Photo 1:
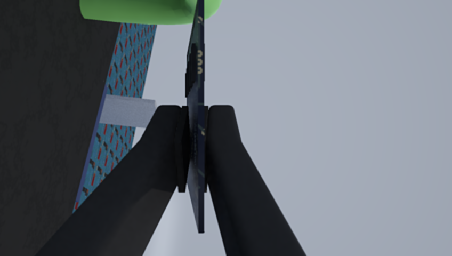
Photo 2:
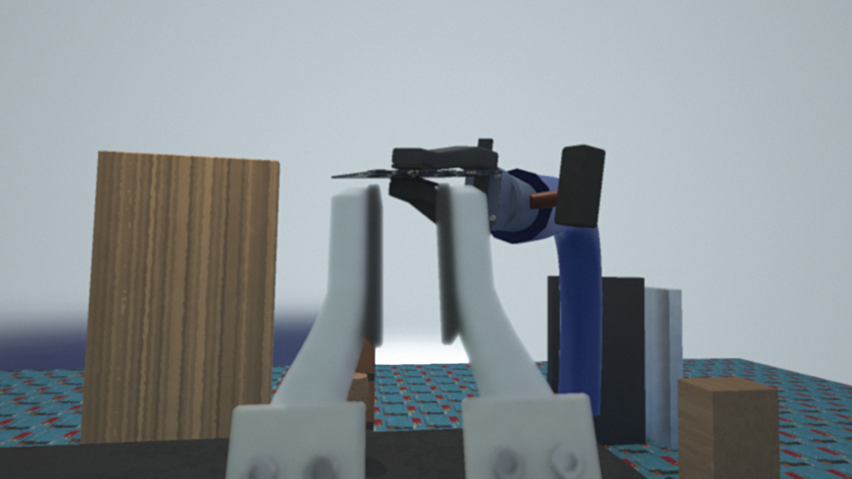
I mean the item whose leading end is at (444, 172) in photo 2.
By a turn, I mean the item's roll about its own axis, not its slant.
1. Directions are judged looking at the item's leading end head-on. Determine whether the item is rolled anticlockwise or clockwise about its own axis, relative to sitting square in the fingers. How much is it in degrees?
Anticlockwise, 8.6°

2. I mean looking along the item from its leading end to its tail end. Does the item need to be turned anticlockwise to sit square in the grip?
No
